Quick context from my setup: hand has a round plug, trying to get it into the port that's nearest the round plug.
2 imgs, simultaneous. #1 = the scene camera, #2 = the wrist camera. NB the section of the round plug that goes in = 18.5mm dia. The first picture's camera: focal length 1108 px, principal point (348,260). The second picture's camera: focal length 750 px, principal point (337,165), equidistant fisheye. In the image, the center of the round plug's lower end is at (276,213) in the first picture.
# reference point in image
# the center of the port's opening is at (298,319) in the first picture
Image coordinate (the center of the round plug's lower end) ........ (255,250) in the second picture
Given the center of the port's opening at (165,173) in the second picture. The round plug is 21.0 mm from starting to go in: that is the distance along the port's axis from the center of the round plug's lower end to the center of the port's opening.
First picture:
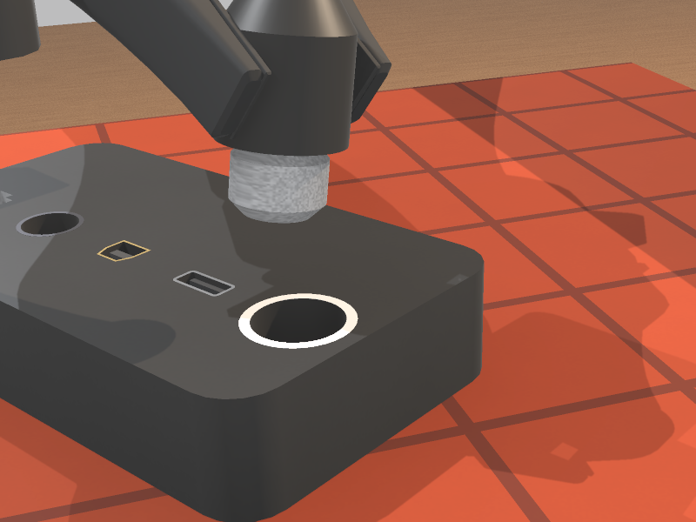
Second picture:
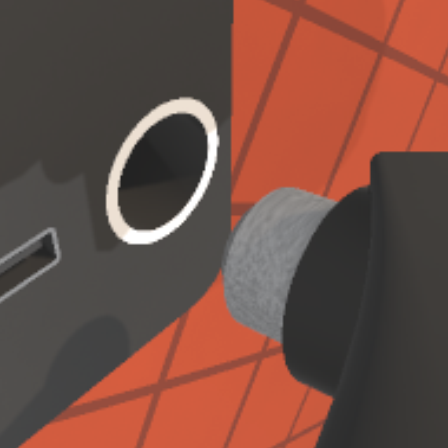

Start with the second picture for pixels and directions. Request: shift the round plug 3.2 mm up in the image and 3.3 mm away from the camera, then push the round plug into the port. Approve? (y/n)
No. Swing the round plug's tail end 6° down in the image and 6° away from the camera, pivoting on its tip. Then make that move, and guide it straight in.

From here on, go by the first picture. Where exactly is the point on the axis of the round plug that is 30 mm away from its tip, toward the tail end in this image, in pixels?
(286,53)

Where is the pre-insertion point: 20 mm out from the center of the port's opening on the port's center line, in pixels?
(293,224)

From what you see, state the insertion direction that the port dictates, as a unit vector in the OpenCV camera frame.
[0.03, 0.91, 0.41]

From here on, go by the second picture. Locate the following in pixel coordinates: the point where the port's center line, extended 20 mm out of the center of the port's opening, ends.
(271,232)

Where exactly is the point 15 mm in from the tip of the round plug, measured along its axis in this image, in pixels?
(353,289)

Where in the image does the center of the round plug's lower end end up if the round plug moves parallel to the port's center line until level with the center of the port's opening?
(142,185)

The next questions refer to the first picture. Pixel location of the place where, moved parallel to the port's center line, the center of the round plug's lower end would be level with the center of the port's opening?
(282,312)

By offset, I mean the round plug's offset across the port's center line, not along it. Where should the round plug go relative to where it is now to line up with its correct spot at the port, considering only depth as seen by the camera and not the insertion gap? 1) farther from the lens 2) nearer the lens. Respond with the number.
2

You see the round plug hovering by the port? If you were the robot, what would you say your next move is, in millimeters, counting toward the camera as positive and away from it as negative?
+3.5 mm

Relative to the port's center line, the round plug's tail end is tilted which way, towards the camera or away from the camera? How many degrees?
away, 6°

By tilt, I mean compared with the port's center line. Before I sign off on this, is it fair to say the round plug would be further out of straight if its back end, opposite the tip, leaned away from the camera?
Yes
